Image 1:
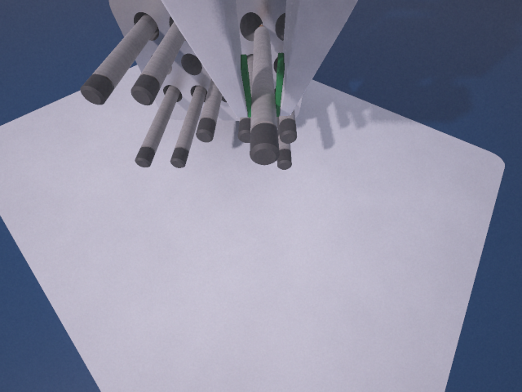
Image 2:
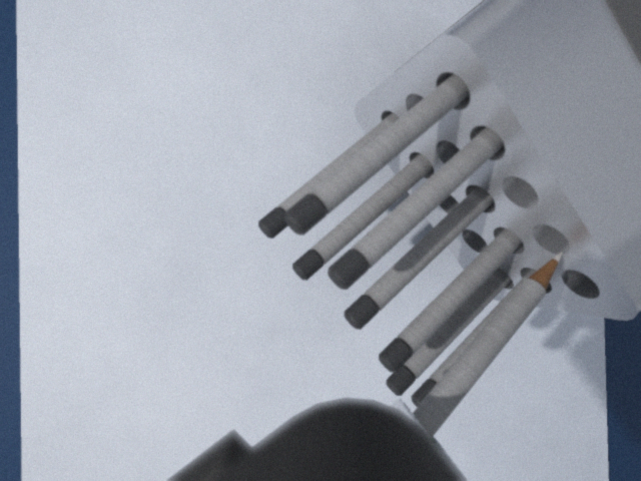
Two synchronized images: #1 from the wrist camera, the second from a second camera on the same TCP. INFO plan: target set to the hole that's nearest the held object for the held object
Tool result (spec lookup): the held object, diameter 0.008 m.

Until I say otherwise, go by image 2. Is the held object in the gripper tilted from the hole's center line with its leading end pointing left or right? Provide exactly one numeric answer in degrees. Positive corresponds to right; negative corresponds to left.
-3
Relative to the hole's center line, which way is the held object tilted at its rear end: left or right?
Right
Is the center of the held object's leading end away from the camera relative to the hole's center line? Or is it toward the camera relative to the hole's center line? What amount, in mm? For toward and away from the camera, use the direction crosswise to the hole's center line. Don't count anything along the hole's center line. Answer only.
Away, 2.1 mm
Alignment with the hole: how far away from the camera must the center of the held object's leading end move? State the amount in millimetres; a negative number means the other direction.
-2.1
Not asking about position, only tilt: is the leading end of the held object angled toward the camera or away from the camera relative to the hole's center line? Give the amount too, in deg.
Away, 1 degree
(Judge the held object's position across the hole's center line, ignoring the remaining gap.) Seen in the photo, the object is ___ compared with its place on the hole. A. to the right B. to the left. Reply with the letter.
A
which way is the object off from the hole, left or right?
right
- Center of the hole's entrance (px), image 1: (251, 27)
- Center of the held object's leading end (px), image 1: (261, 24)
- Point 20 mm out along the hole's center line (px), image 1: (249, 43)
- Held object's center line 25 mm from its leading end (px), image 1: (262, 43)
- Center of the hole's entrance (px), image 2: (550, 239)
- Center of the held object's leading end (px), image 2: (561, 253)
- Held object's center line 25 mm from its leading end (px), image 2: (518, 306)
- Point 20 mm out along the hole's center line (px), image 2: (512, 279)
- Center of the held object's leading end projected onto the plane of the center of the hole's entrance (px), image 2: (561, 252)
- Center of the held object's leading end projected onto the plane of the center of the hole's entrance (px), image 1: (261, 24)
